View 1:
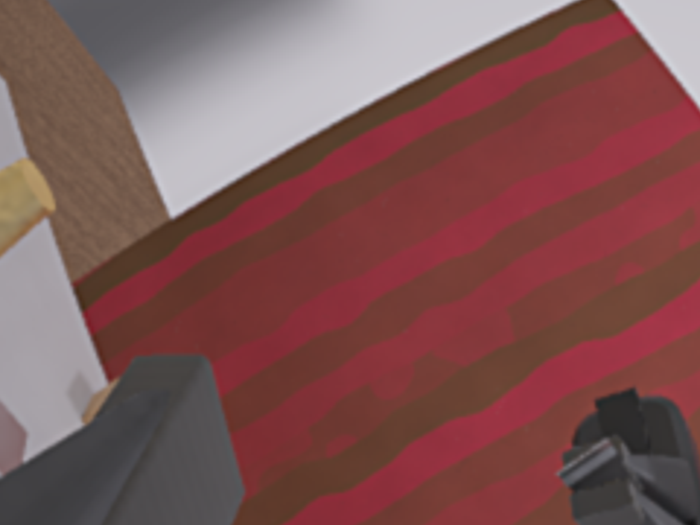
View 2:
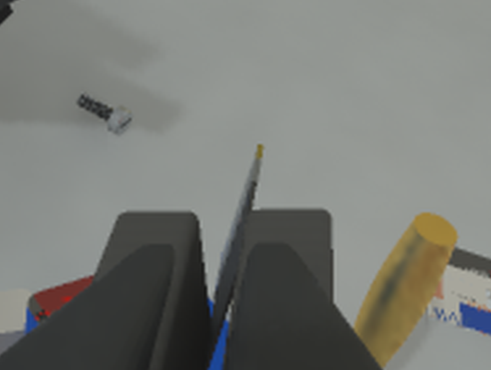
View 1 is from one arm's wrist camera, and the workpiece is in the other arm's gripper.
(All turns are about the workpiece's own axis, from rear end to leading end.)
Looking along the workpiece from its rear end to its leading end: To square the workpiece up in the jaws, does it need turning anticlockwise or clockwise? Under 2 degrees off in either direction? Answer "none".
anticlockwise
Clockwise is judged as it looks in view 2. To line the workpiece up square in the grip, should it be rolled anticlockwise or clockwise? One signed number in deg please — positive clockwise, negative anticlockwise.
-20
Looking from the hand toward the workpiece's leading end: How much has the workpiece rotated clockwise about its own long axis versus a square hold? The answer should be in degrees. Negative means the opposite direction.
+20
